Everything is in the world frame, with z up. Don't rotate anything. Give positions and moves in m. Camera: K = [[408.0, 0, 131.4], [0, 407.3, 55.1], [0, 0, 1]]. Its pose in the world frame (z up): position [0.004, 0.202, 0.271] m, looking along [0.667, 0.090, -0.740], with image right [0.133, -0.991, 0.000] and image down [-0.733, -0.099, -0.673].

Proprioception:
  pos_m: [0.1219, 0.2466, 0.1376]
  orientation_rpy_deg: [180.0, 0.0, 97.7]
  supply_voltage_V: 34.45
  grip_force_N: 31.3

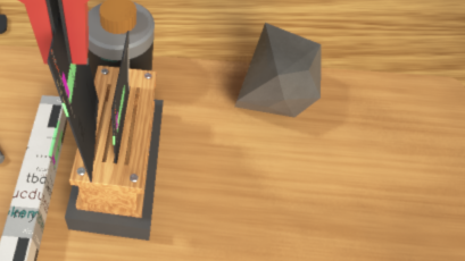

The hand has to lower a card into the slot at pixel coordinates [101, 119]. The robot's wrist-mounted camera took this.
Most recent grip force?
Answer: 31.3 N
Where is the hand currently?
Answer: [0.1219, 0.2466, 0.1376]
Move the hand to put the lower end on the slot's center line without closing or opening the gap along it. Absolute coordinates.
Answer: [0.1425, 0.2473, 0.1376]
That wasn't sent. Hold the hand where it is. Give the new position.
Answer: [0.1219, 0.2466, 0.1376]
